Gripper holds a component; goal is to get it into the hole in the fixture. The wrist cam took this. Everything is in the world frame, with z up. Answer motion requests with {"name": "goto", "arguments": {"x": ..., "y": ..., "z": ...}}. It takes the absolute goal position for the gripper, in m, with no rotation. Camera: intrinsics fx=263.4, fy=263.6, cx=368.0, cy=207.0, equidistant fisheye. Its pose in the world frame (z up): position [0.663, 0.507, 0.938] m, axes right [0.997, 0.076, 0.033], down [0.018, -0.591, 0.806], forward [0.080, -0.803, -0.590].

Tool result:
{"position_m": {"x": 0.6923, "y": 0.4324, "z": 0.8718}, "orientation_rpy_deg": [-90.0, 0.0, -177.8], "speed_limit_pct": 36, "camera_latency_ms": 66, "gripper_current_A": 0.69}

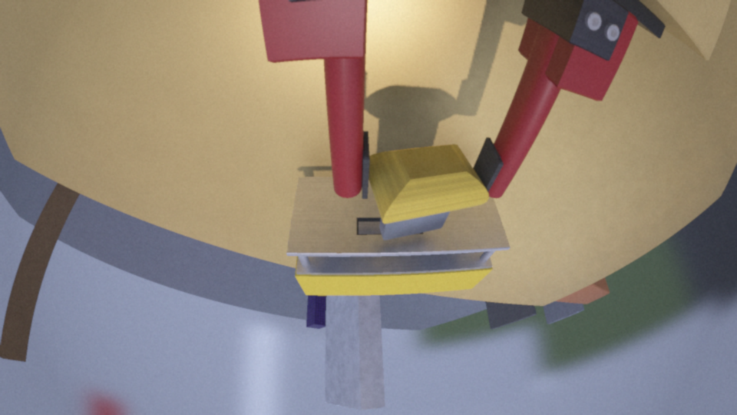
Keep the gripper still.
{"name": "goto", "arguments": {"x": 0.6923, "y": 0.4324, "z": 0.8718}}

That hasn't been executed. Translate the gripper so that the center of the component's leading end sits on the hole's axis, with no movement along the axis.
{"name": "goto", "arguments": {"x": 0.6831, "y": 0.4320, "z": 0.8648}}
